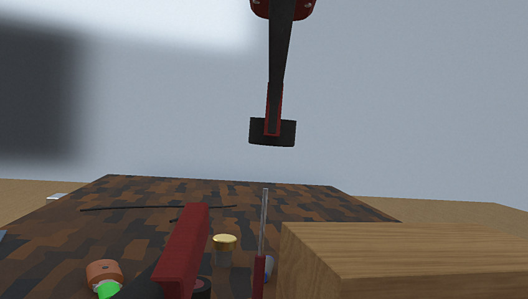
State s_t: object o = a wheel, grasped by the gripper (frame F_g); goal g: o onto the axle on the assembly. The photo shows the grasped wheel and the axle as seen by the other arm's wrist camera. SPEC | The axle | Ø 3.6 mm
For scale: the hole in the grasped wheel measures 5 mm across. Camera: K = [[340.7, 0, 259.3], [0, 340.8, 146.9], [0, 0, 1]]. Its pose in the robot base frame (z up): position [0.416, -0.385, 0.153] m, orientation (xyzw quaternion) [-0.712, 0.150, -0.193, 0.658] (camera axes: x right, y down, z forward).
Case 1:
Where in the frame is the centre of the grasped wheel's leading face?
(271, 144)
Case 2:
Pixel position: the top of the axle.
(265, 188)
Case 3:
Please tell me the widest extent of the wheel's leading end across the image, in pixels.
46 px
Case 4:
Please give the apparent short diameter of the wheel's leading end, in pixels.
2 px
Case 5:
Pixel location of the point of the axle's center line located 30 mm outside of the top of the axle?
(269, 144)
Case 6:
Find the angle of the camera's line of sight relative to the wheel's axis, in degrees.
87 degrees
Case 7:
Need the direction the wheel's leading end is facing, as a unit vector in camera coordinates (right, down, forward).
[-0.08, 1.00, 0.06]
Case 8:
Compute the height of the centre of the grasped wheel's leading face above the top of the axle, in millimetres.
30.0 mm
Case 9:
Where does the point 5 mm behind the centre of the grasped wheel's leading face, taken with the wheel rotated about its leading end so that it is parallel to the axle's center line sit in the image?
(271, 137)
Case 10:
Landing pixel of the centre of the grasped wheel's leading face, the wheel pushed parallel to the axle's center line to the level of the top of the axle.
(267, 188)
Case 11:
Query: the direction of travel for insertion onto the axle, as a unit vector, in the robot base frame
[0.00, 0.00, -1.00]
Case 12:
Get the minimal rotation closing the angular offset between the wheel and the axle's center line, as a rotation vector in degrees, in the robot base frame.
[0, 0, 0]
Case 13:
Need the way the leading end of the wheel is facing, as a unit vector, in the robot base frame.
[0.00, 0.00, -1.00]
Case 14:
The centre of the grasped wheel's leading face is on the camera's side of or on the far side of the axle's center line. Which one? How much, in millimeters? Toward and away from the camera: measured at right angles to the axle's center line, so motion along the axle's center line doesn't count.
Unclear from this view: probably between 15.0 mm to the camera's side and 1.0 mm to the far side. I'd look again from closer, or from another side.
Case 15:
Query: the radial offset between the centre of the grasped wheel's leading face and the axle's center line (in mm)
1.7 mm
